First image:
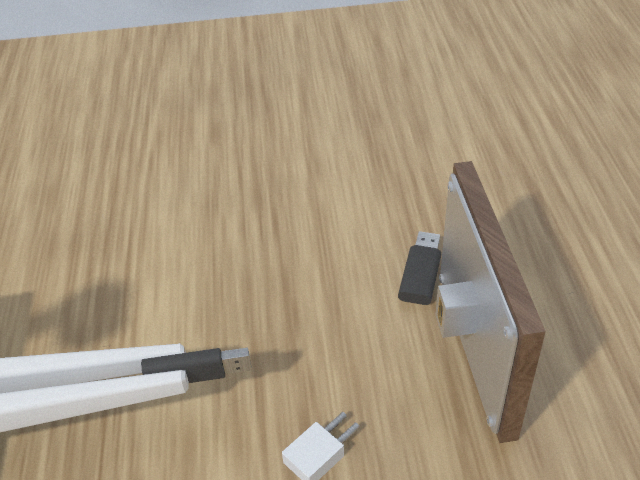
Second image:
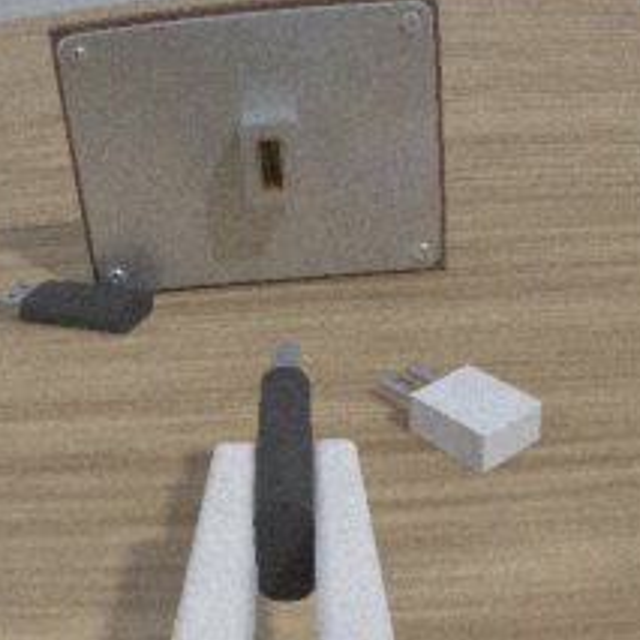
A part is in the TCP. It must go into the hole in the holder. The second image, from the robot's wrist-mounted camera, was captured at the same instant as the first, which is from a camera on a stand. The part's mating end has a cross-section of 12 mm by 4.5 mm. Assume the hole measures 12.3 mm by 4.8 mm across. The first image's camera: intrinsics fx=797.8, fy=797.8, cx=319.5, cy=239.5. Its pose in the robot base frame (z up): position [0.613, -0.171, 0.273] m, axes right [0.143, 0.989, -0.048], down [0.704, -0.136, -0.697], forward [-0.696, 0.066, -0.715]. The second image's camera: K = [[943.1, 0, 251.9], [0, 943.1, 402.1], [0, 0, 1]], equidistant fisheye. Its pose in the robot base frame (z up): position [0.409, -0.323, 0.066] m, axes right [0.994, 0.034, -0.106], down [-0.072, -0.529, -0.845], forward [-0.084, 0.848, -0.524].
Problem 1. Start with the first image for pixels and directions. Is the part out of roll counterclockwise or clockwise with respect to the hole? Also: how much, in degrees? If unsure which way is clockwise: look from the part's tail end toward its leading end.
2.7° clockwise
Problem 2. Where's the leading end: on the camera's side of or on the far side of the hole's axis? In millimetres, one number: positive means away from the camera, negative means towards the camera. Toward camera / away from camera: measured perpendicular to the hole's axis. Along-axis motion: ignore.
5.8
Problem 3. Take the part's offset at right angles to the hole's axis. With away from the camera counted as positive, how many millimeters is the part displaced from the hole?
5.8 mm
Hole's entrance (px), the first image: (440, 312)
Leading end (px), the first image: (249, 358)
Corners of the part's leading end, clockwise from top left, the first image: (248, 347), (250, 362), (251, 370), (248, 355)
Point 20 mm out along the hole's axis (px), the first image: (396, 318)
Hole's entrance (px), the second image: (270, 164)
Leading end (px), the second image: (286, 373)
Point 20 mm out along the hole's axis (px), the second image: (269, 191)
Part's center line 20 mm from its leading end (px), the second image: (286, 440)
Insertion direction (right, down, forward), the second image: [0.03, -0.53, 0.85]
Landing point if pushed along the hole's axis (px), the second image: (287, 200)
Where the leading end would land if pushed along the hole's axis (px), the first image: (440, 331)
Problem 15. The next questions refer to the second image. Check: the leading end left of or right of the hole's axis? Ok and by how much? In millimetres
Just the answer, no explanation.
4.2 mm right
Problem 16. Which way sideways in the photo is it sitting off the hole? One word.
right
